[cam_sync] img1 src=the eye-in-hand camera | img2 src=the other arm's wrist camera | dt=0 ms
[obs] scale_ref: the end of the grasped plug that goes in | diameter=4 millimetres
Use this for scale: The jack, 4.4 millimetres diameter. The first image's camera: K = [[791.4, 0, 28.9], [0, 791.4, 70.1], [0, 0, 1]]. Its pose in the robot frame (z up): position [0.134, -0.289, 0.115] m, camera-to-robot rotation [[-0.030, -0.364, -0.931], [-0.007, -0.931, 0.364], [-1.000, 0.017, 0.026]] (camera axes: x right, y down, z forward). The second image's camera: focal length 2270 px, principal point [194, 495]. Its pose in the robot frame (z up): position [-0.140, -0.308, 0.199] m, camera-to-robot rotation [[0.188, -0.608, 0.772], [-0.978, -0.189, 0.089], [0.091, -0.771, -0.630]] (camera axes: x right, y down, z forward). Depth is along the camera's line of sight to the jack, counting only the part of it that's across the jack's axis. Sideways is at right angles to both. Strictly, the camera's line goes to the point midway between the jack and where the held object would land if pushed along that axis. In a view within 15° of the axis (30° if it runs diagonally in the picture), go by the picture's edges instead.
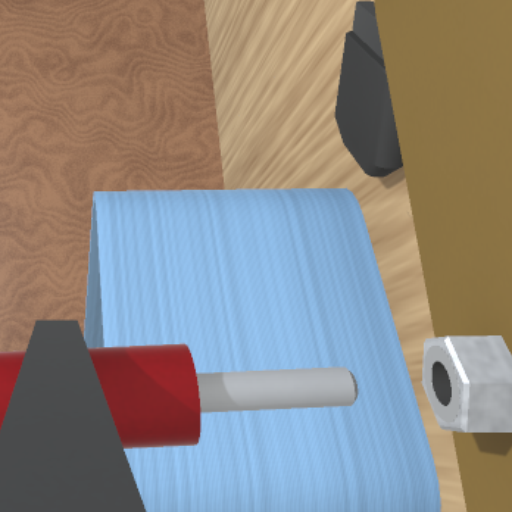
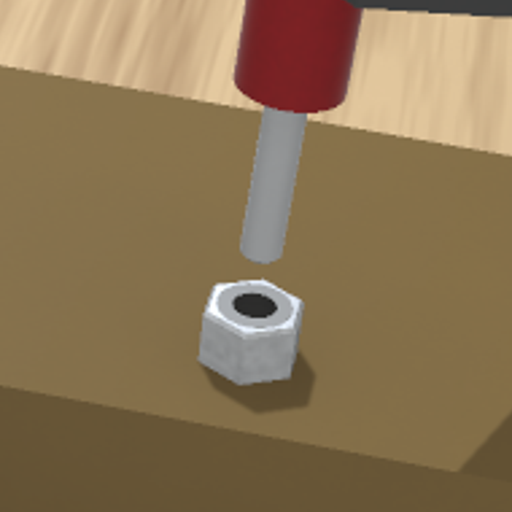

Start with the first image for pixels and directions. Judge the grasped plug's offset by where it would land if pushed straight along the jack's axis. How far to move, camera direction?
3.6 mm toward the camera.
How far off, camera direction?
3.6 mm too far from the camera.
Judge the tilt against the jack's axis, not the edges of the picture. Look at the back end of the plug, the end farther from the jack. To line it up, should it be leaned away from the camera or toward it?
Away
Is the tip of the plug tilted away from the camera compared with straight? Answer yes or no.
yes
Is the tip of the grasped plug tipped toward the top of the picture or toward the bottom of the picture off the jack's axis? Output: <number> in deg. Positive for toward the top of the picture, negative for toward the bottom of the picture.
2
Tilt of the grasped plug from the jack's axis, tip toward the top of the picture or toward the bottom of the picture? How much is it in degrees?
2 degrees up
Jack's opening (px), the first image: [441, 383]
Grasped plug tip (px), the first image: [352, 385]
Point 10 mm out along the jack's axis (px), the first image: [345, 384]
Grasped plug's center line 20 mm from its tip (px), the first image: [171, 394]
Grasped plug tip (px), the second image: [259, 256]
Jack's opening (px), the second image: [254, 305]
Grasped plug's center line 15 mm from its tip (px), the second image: [284, 114]
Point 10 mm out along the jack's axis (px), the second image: [266, 218]
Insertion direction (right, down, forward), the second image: [-0.09, 0.77, 0.63]
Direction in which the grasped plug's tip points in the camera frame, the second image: [-0.13, 0.79, 0.60]
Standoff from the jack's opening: 8.1 mm
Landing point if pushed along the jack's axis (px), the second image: [250, 326]
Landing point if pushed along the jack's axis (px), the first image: [427, 385]
